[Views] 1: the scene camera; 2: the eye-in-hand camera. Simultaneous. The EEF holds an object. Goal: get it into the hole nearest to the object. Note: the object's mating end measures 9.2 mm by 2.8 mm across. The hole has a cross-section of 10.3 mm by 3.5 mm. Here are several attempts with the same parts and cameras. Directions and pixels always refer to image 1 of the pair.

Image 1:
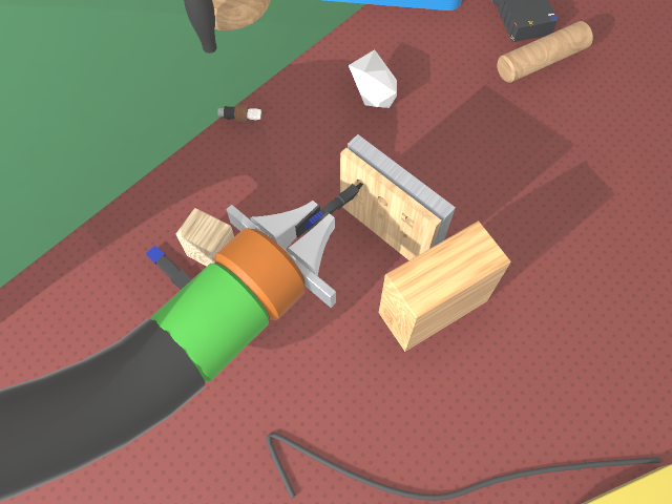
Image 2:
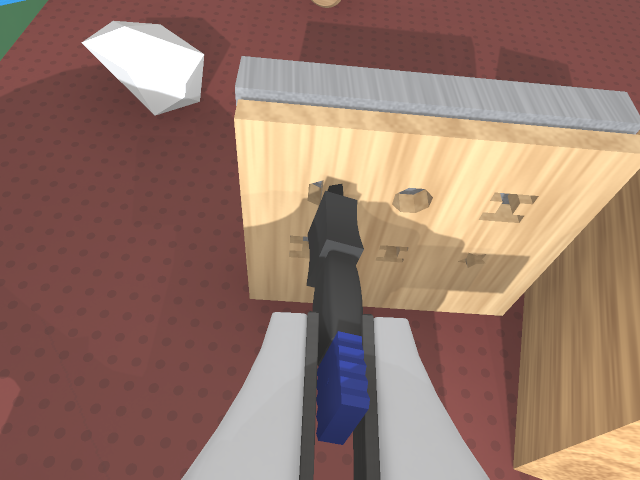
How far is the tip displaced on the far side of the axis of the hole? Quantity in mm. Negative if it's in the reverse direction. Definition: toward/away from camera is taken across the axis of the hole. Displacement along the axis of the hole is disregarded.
-3.0

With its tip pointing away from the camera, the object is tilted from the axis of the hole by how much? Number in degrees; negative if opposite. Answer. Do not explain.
17

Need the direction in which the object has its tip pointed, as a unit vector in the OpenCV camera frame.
[0.63, -0.52, 0.57]

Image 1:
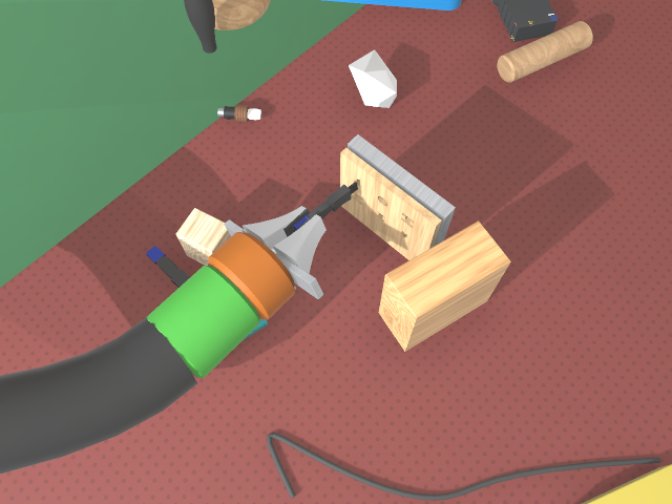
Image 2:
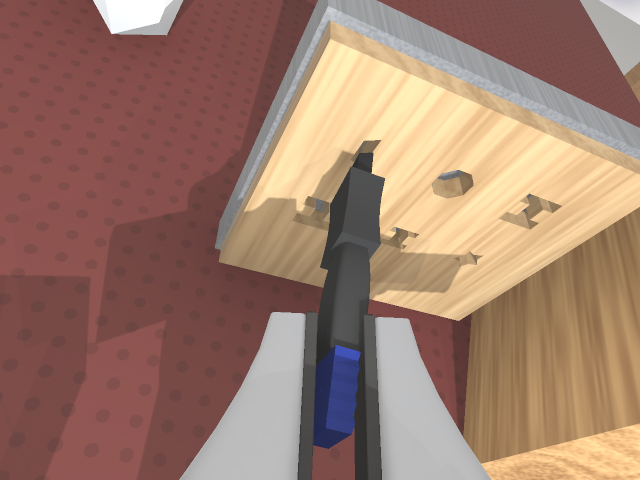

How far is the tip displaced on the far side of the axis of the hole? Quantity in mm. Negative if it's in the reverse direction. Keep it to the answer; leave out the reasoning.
1.8

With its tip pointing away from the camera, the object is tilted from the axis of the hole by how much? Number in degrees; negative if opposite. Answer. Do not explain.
-3

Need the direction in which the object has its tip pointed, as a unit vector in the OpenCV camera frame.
[0.76, -0.60, 0.26]

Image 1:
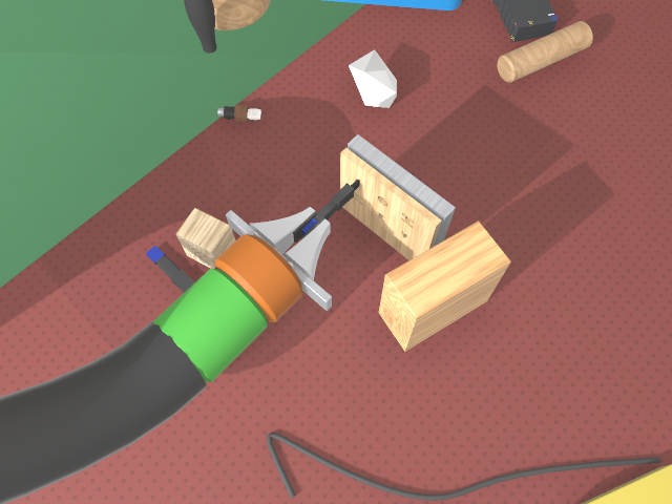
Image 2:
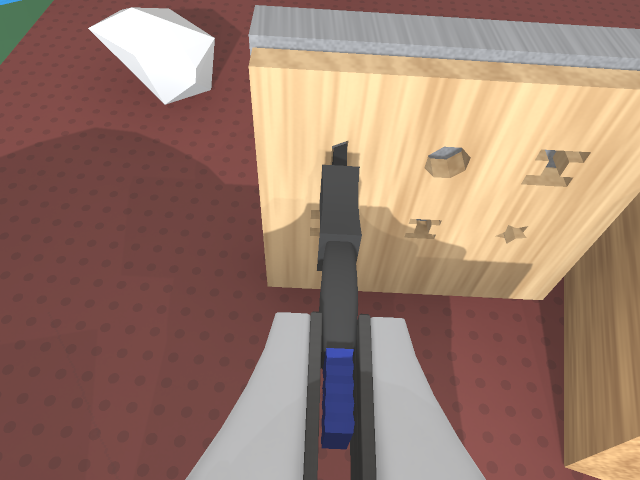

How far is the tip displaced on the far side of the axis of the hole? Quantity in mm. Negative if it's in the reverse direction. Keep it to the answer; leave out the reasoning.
0.0

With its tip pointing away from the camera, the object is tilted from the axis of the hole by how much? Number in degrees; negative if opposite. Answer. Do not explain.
0

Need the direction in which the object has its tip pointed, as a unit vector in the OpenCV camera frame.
[0.67, -0.67, 0.31]

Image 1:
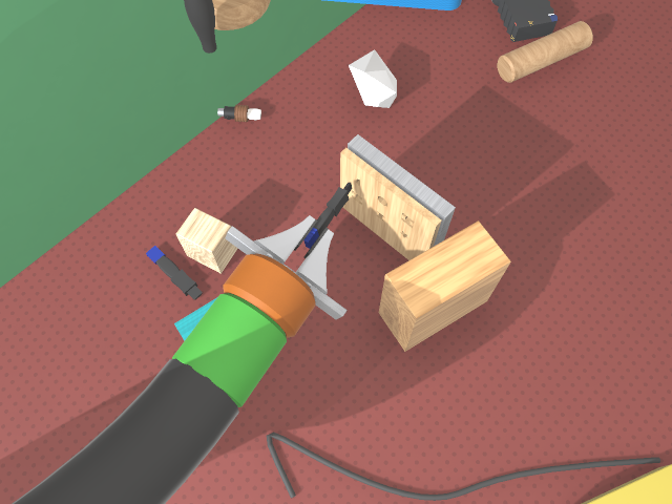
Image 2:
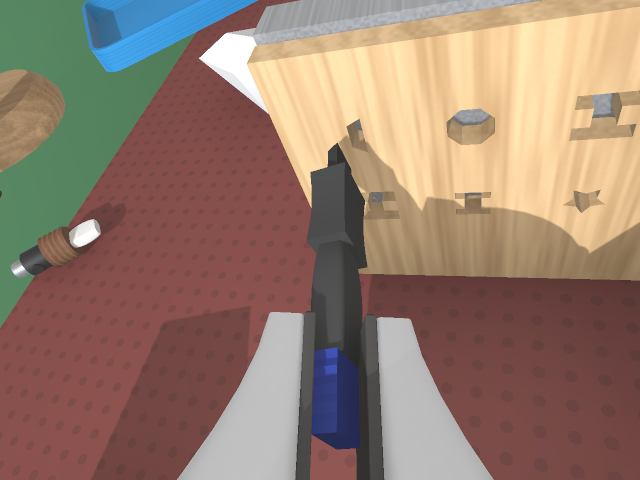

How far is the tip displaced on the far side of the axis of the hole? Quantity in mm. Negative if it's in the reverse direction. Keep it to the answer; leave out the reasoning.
2.2

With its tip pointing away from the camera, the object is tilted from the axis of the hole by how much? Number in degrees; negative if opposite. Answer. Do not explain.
3

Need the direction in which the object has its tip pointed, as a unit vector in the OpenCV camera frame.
[0.54, -0.77, 0.34]
